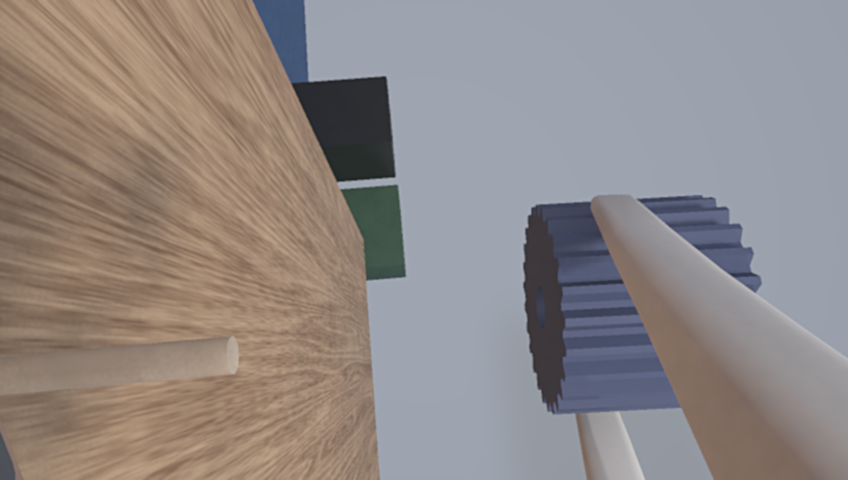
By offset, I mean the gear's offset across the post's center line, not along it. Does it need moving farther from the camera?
No.
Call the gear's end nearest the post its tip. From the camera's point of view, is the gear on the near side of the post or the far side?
The far side.
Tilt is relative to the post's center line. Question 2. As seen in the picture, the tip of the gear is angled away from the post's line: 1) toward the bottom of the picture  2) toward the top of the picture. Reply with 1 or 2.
2
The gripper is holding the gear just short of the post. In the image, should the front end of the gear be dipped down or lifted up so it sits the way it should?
down
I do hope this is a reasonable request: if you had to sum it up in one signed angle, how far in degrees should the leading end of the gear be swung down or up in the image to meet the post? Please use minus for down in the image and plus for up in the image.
-2°
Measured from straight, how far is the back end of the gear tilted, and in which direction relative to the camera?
2°, toward the camera
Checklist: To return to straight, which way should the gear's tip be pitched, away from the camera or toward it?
The tip should be pitched 2° toward the camera.
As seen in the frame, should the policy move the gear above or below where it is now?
Below
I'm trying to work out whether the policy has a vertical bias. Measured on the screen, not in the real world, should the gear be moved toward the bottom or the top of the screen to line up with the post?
Bottom
